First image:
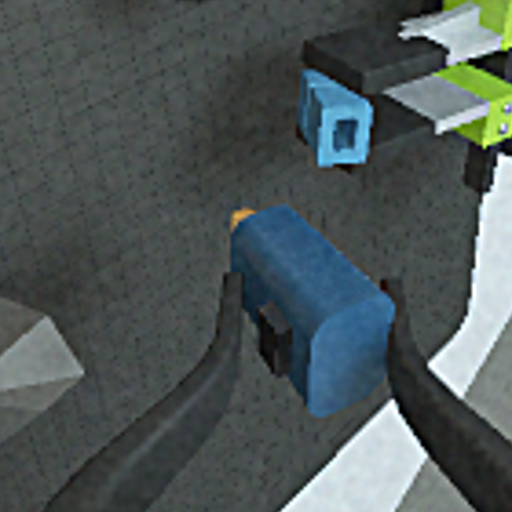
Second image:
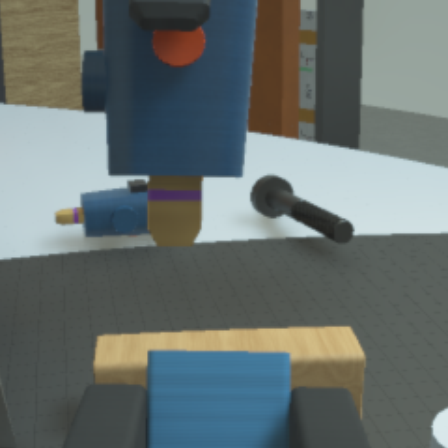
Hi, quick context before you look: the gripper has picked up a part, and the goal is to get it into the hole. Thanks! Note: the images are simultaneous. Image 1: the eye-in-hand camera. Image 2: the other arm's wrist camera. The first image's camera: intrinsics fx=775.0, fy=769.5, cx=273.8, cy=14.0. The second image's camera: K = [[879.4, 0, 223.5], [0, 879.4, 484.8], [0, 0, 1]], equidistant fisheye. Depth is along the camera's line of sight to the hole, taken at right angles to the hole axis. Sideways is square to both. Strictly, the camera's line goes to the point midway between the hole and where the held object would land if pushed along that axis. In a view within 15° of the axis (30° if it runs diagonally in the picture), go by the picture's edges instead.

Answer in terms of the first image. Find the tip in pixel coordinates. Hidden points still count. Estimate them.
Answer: [238, 221]

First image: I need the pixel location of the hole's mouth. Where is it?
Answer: [344, 135]

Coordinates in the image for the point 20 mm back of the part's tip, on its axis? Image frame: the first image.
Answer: [282, 273]

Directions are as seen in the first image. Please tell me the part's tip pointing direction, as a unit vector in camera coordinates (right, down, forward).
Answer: [-0.50, -0.34, 0.80]

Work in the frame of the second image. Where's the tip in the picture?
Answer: [174, 245]

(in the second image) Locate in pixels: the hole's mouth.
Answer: [218, 356]

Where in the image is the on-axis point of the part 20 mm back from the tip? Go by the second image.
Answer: [176, 126]

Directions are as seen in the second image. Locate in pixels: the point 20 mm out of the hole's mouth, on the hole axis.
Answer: [221, 205]

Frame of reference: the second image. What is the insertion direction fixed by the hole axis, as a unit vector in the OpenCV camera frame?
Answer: [-0.02, 1.00, 0.04]

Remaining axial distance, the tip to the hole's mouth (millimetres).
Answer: 22.1 mm

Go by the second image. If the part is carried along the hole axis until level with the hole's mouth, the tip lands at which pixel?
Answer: [171, 376]

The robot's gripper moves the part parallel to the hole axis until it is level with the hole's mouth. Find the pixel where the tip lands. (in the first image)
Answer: [223, 168]

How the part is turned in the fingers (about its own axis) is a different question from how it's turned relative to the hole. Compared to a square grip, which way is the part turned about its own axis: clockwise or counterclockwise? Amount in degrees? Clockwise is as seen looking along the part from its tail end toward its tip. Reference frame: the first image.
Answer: 0°

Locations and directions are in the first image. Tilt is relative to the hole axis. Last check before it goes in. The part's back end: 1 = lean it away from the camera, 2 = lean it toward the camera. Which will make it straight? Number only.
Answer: 2

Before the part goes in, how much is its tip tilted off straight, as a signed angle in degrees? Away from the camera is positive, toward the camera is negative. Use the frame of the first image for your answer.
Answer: -7°

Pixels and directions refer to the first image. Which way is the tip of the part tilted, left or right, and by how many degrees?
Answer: Left, 16 degrees

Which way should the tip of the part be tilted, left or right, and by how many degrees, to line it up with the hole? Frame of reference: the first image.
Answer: Right, 16 degrees

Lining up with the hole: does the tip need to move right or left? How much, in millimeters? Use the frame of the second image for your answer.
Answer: right, 6.7 mm

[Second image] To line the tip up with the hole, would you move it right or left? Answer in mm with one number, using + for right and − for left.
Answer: 6.7
